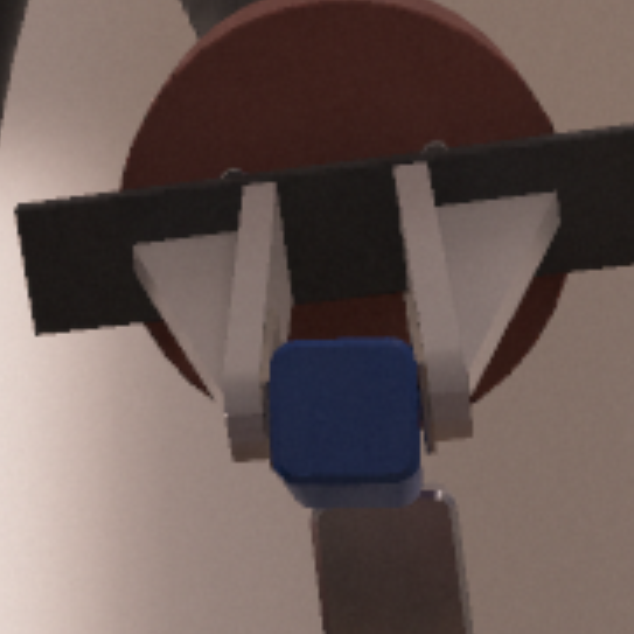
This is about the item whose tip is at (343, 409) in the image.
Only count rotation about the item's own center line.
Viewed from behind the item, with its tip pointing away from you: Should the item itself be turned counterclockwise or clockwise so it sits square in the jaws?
Clockwise
